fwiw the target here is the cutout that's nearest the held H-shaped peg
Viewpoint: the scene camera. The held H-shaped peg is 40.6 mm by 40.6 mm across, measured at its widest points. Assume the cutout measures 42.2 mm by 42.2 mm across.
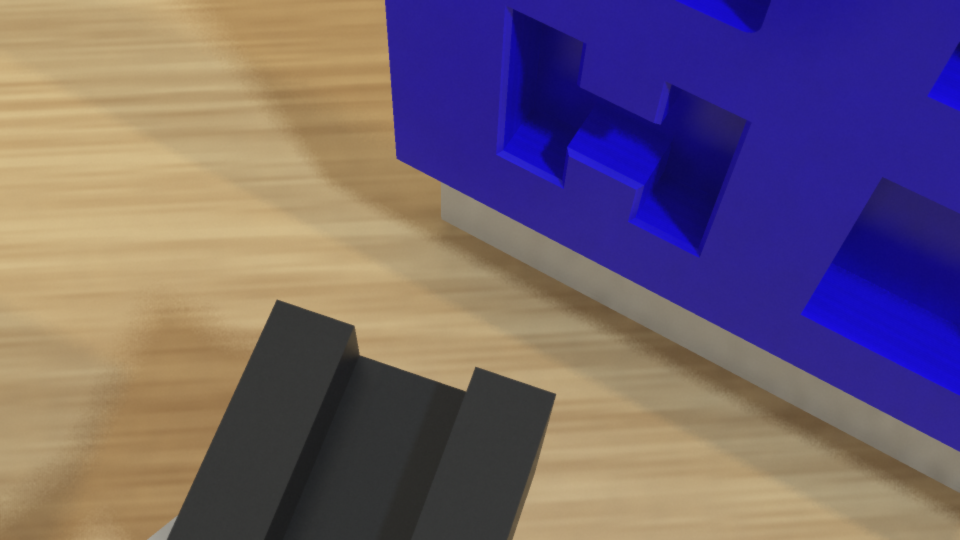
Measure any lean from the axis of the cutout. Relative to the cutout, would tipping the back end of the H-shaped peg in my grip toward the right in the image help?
No

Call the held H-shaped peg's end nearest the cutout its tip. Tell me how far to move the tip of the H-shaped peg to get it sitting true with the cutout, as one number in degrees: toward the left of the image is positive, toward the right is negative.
-12°

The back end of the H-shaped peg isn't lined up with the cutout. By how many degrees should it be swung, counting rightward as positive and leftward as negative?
-12°

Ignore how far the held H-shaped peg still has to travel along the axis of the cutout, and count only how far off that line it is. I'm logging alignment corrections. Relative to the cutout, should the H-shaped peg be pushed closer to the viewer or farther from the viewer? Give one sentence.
It should be pushed farther from the viewer.

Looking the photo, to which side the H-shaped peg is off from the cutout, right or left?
Left

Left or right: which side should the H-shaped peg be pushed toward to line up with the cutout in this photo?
right

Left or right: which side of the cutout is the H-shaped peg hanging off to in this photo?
left
